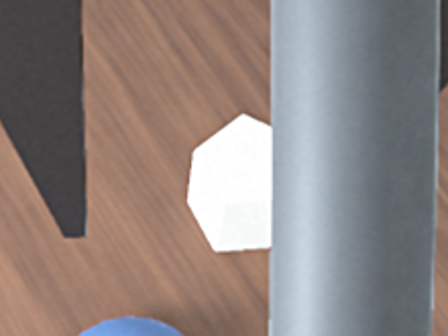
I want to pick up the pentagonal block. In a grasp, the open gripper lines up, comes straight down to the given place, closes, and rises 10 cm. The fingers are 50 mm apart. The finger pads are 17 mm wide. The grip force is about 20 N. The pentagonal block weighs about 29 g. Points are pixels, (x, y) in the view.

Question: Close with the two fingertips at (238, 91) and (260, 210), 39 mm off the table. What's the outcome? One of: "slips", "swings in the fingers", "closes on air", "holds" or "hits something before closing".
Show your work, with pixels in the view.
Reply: Way in: clear.
Between the pads: nothing. They close 5 mm short of it.
Answer: closes on air
